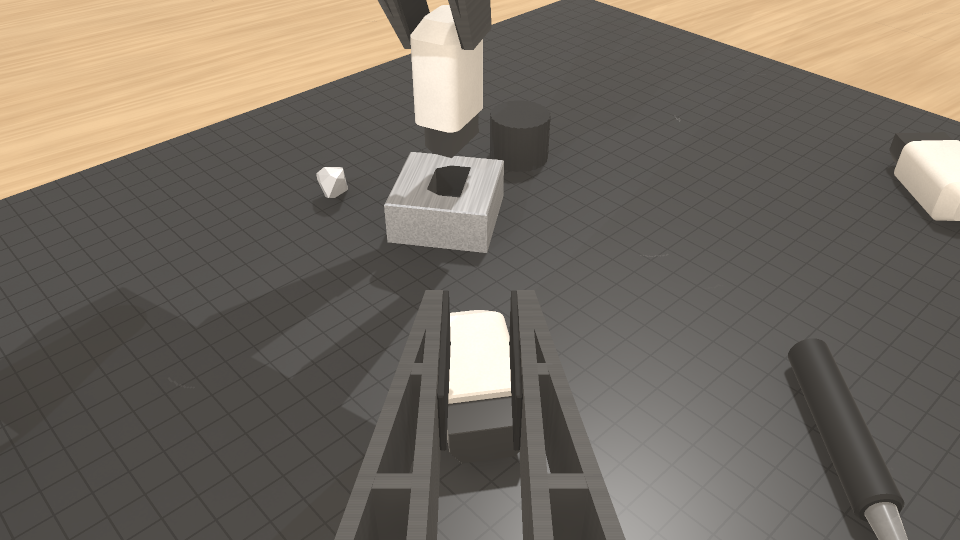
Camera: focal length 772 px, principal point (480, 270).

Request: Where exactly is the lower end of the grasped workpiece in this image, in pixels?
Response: (450, 141)
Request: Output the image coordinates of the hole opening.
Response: (448, 180)
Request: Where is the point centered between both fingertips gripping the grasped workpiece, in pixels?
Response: (447, 38)
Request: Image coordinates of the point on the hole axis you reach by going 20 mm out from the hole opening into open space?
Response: (447, 137)
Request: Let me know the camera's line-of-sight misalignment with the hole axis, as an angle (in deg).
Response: 58
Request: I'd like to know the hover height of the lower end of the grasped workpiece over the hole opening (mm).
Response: 16
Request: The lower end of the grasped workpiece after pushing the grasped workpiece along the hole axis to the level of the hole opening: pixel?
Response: (451, 175)
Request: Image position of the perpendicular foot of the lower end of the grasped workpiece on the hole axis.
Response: (447, 146)
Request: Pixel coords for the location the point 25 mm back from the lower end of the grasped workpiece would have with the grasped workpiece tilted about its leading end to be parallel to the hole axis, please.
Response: (448, 84)
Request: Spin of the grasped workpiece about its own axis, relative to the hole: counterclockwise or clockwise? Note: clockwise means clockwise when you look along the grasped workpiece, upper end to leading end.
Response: clockwise
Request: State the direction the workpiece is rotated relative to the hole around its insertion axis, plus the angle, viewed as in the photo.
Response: clockwise, 16°
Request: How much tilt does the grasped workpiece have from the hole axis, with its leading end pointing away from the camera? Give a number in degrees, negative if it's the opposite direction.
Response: 0
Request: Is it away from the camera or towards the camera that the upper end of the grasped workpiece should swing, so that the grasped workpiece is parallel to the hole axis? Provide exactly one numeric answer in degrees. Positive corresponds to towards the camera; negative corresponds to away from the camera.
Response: 0
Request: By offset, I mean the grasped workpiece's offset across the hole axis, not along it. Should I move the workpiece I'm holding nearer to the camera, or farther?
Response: I should move it nearer.
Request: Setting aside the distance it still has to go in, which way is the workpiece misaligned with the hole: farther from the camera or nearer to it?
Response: Farther
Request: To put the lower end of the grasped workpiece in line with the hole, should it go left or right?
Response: left
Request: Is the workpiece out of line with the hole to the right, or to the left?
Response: right
